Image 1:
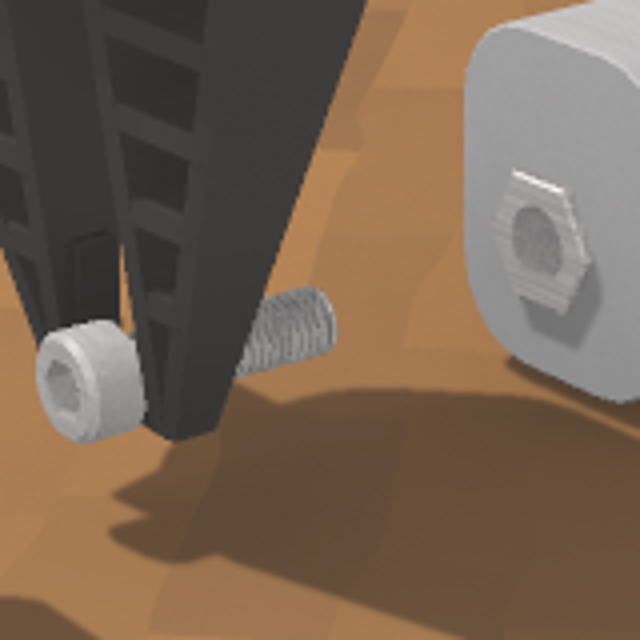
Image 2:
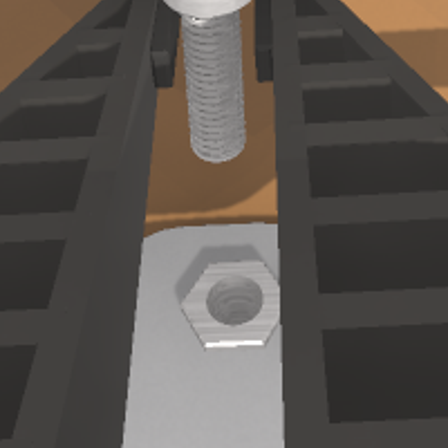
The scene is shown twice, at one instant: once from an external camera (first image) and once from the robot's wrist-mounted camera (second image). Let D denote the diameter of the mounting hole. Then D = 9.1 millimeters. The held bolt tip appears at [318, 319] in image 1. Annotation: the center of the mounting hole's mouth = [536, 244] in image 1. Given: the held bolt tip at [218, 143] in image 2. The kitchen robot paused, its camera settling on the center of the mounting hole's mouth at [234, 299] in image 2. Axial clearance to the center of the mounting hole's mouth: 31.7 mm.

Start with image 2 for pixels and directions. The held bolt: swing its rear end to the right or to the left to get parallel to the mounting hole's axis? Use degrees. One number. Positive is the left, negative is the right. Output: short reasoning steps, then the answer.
Tip at [218, 143]
20 mm back along its center line: [211, 30]
If it were straight, that would be at [206, 31]
The difference has a component of 5.2 px to the right
At about 7.49 px/mm, that's 5.2 / 7.49 = 0.7 mm
Its rear end leans asin(0.7 / 20) = 2° that way, so its tip points to the left
Final answer: 2

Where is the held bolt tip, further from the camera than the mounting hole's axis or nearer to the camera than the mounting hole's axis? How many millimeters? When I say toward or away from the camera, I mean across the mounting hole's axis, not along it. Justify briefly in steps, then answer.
Image 2: tip at [218, 143], mounting hole at [234, 299]
Image 1: tip at [318, 319], mounting hole at [536, 244]
Let g be the gap along the axis, d the offset away from image 2's camera, and s the offset to the right in image 2
s ≈ 0.0 mm
In image 2 it looks 20.5 mm out along the axis: 0.62 g + 0.79 d = 20.5
In image 1 it looks 1.2 mm across the axis (down is positive): 0.94 d - 0.34 s = 1.2
Solving: g = 31.4 mm, d = 1.3 mm
Final answer: Further, 1.3 mm

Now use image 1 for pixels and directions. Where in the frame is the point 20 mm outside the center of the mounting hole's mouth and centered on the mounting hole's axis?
[400, 284]

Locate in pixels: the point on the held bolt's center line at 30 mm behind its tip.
[88, 382]

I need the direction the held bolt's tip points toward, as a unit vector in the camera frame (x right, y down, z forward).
[0.78, -0.28, 0.56]

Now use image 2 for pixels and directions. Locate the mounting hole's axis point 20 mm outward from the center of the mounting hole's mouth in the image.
[225, 209]

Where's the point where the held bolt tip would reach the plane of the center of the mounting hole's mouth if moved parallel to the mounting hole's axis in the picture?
[234, 292]

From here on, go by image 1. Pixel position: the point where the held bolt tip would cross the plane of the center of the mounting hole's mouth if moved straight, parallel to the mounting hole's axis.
[537, 254]
